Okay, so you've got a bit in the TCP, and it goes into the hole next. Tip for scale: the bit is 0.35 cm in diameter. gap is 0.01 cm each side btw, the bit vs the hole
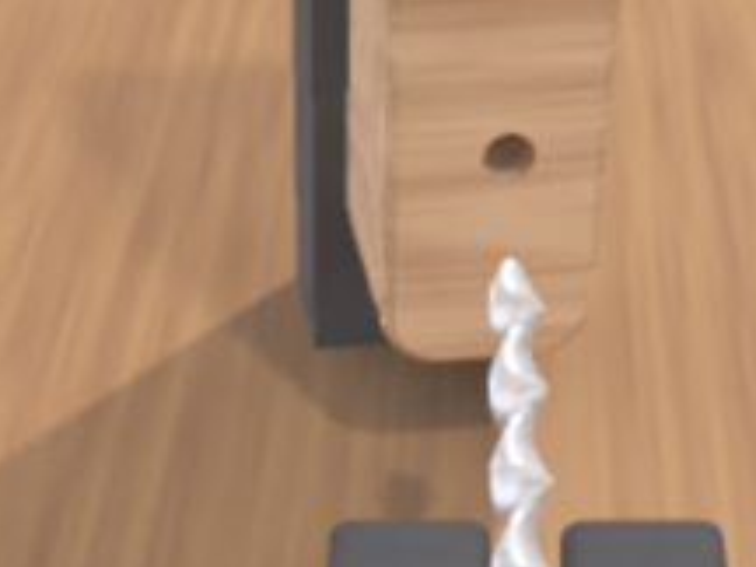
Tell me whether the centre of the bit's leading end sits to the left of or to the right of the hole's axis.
left
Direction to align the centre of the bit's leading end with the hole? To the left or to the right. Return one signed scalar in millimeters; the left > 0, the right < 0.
-2.6
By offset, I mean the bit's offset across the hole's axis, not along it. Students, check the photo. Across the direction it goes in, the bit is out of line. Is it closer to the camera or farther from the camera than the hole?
Farther
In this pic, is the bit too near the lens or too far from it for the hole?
Too far
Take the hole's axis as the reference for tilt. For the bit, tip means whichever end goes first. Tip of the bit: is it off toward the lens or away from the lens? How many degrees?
Away from the lens, 4.4°
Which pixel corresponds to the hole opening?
[509, 158]
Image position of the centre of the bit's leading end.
[516, 281]
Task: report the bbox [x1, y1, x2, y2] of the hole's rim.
[482, 133, 536, 182]
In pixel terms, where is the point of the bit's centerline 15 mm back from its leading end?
[520, 421]
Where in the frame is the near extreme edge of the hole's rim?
[500, 135]
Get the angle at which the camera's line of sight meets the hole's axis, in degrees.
31.9
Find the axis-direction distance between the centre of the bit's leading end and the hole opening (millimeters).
11.3
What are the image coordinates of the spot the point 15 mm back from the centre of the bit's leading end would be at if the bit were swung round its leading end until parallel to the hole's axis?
[570, 420]
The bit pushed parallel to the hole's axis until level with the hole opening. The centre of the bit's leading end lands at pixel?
[480, 191]
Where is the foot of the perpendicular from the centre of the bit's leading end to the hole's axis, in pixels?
[546, 247]
